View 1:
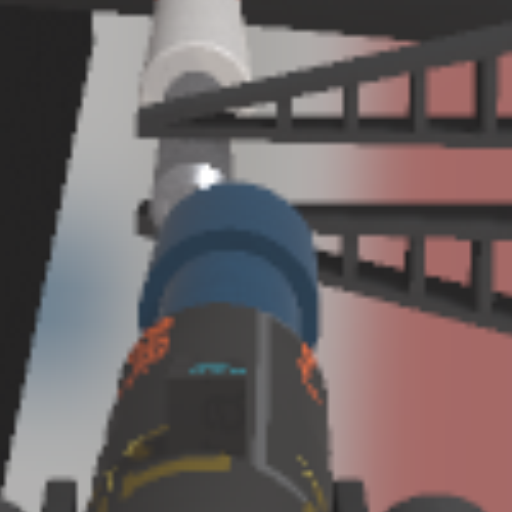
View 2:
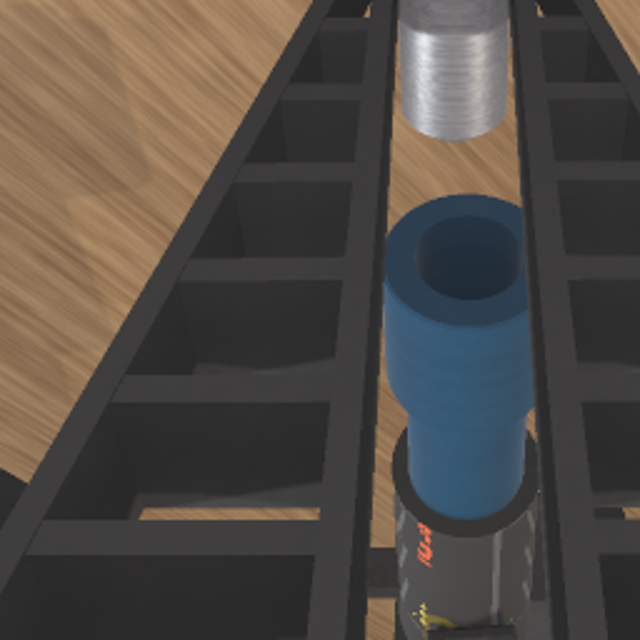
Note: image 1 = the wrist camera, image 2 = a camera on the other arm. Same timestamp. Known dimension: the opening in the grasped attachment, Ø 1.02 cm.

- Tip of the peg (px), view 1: (192, 210)
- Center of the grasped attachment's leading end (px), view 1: (234, 260)
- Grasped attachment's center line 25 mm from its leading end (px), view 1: (225, 359)
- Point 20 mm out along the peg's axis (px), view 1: (190, 273)
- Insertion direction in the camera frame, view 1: [0.00, -0.12, 0.99]
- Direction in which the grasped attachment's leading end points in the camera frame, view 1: [0.05, -0.11, 0.99]
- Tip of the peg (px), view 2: (454, 120)
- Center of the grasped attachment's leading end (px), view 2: (468, 256)
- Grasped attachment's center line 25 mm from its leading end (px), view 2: (466, 416)
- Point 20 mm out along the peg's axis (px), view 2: (455, 276)
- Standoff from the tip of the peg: 12.7 mm
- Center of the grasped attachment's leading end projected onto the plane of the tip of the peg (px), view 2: (469, 152)
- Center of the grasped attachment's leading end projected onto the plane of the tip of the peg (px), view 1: (232, 221)
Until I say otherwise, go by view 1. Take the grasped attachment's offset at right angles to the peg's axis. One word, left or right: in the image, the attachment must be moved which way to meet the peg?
left
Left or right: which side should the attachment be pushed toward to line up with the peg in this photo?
left
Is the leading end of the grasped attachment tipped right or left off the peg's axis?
Right
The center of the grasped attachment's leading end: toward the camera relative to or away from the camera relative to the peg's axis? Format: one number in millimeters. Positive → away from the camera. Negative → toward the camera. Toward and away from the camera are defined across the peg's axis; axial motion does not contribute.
+1.4
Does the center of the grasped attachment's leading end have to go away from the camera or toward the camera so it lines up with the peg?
Toward
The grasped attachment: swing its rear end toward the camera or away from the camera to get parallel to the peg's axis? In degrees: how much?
0°
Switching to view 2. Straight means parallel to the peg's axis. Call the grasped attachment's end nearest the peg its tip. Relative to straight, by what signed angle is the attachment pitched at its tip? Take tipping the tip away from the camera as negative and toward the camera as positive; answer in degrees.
+3°
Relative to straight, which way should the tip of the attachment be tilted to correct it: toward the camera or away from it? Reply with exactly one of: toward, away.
away
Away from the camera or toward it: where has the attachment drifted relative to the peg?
Toward it
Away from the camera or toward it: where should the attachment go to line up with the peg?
Away from it
